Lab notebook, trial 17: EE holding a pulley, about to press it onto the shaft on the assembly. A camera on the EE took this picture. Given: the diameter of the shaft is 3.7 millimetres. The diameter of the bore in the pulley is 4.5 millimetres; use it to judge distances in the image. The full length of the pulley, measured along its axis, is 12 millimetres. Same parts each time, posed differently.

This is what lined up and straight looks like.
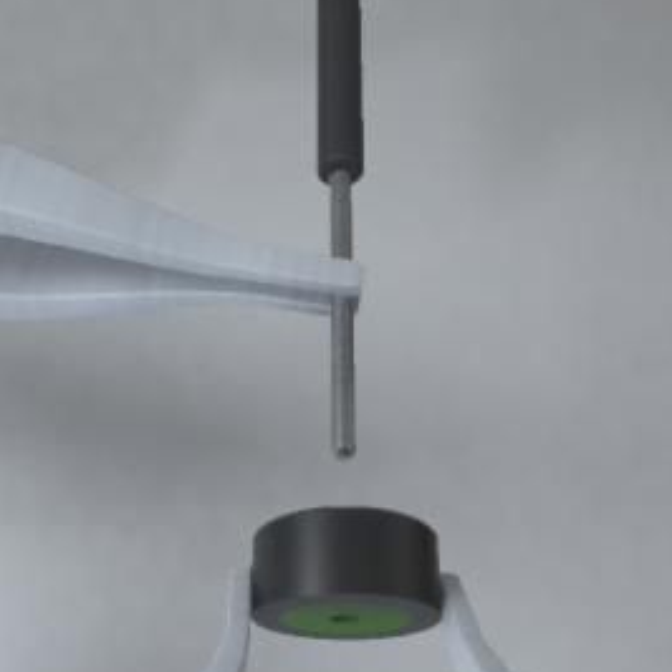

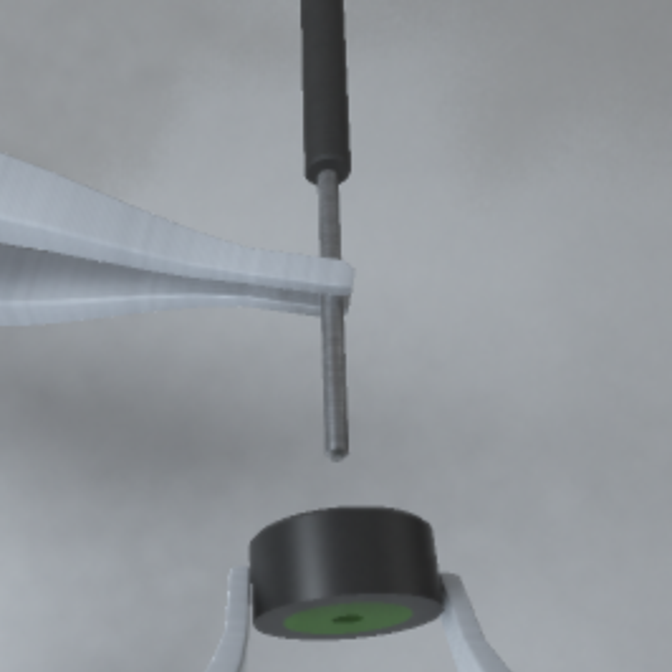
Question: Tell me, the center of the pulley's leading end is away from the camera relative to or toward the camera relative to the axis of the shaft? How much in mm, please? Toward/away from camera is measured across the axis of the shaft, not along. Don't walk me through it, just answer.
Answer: 0 mm
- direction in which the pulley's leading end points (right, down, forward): [-0.05, -0.93, 0.36]

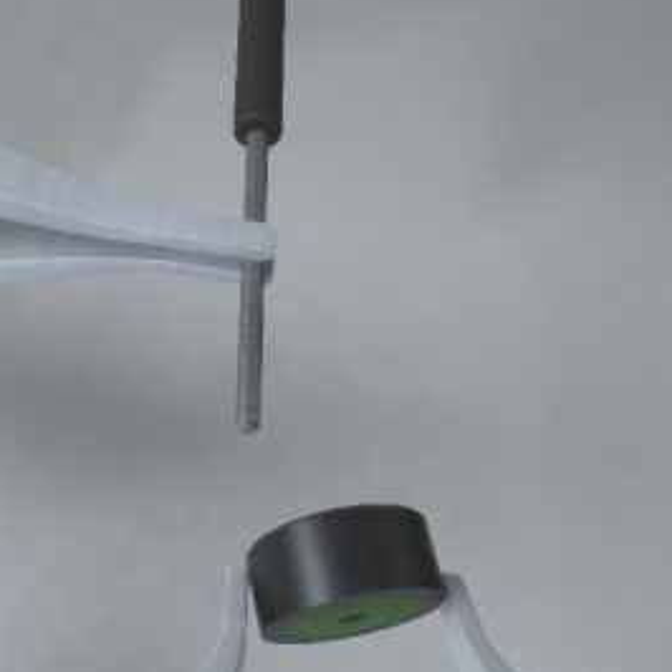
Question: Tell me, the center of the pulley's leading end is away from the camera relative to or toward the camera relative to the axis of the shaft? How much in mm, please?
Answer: away, 10 mm
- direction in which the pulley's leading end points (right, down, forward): [-0.18, -0.92, 0.36]

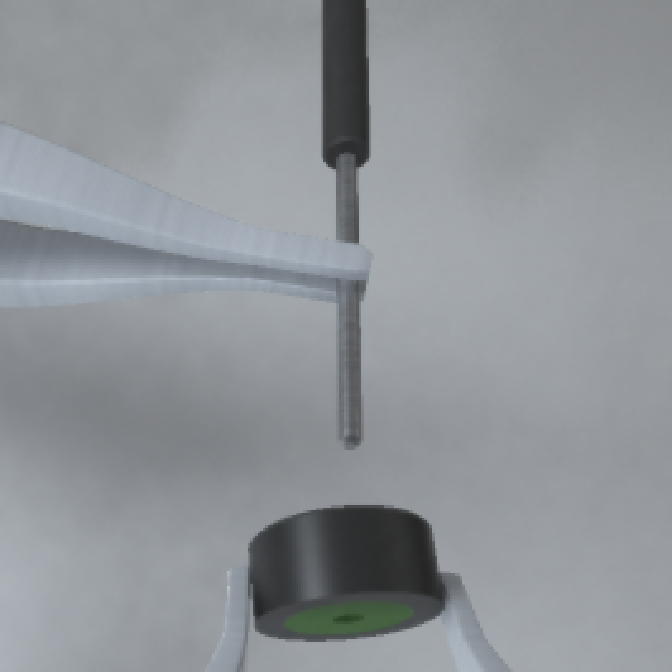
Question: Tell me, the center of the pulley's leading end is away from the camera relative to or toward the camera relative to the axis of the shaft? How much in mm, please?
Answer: away, 3 mm
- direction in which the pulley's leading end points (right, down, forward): [-0.07, -0.93, 0.37]

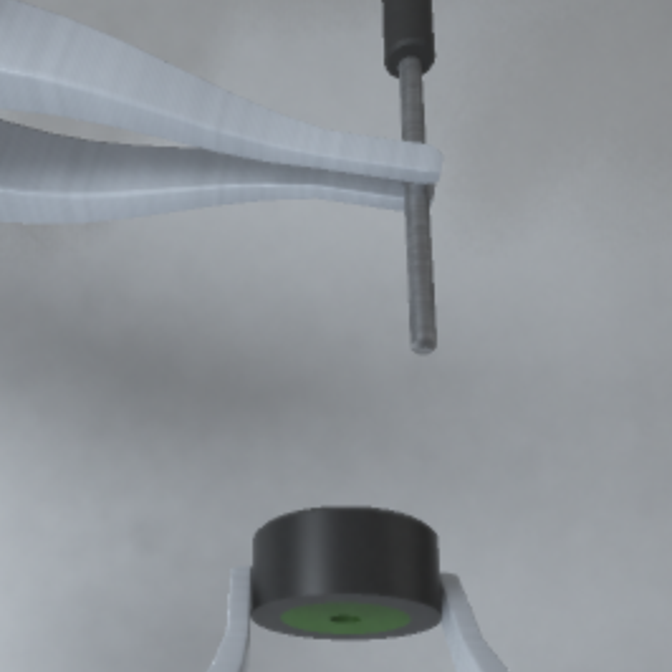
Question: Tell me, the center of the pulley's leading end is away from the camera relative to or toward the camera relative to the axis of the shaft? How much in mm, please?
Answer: away, 13 mm
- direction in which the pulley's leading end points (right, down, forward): [0.04, -0.93, 0.36]

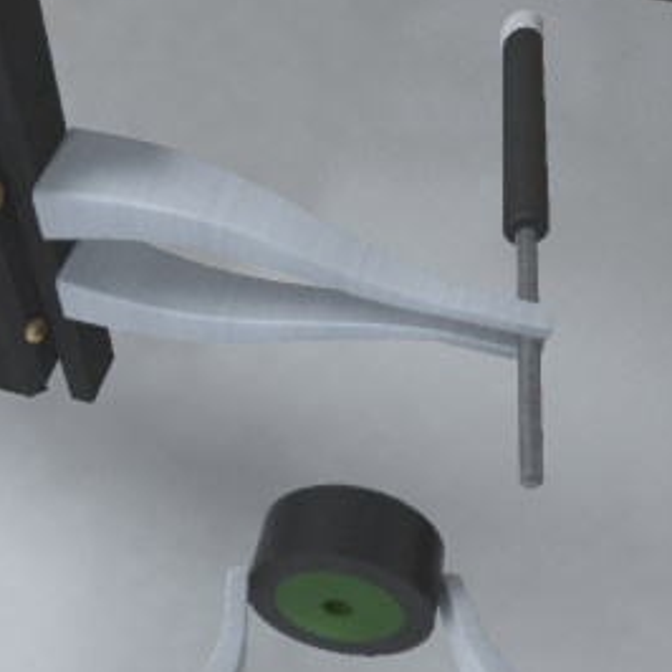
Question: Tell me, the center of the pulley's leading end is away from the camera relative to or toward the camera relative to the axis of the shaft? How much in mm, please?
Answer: toward, 7 mm
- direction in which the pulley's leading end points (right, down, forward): [0.25, -0.79, 0.57]

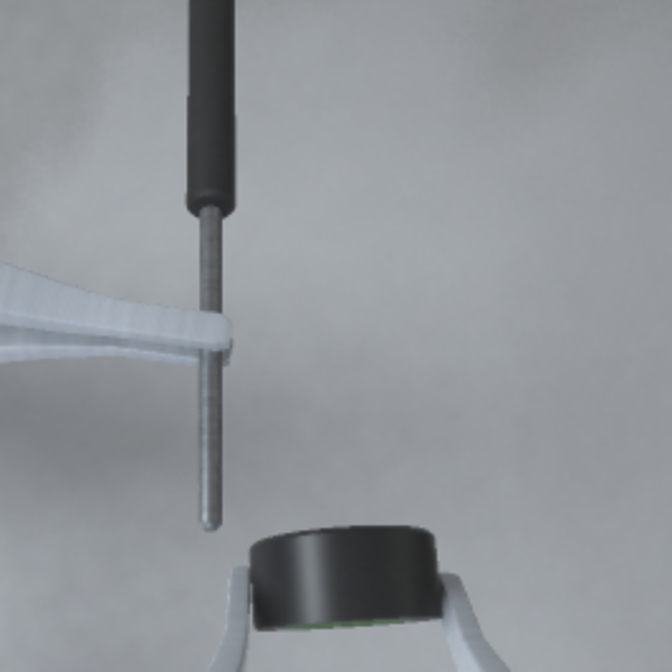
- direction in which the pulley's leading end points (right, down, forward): [-0.06, -0.98, 0.18]
